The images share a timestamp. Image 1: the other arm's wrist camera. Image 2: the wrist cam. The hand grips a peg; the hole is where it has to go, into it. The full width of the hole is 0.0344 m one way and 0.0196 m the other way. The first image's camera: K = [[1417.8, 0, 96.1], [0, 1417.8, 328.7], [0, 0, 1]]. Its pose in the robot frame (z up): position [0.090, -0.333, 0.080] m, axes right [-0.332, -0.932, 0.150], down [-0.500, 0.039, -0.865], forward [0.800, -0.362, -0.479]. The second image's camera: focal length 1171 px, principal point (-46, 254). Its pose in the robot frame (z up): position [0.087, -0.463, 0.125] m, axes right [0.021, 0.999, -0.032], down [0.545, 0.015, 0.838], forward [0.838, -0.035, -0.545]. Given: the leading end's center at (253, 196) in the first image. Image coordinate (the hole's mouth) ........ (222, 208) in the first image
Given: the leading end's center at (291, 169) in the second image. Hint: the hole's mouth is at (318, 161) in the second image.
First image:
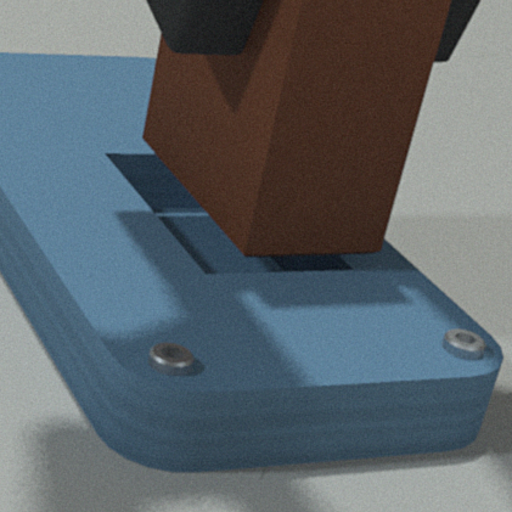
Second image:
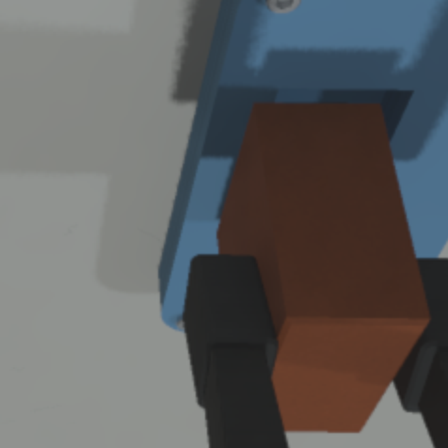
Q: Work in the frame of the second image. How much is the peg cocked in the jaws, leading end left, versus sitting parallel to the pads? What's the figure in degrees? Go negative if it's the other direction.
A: 0
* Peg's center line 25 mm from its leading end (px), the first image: (296, 5)
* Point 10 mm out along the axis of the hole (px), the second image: (327, 213)
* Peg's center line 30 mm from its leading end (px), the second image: (319, 334)
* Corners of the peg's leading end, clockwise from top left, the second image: (256, 102), (373, 103), (321, 228), (220, 227)
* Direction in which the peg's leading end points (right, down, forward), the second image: [0.03, -0.83, 0.56]
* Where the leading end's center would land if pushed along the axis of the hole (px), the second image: (290, 162)
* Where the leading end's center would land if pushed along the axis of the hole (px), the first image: (251, 206)

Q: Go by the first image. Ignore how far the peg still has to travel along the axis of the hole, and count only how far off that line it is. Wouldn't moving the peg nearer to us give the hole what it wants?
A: Yes

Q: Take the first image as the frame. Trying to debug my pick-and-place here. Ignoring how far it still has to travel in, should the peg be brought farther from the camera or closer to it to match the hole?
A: Closer

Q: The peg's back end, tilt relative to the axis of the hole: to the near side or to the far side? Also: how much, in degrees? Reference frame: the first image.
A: Near side, 1 degree

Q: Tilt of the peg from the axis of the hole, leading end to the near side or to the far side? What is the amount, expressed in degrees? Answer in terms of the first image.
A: Far side, 1 degree
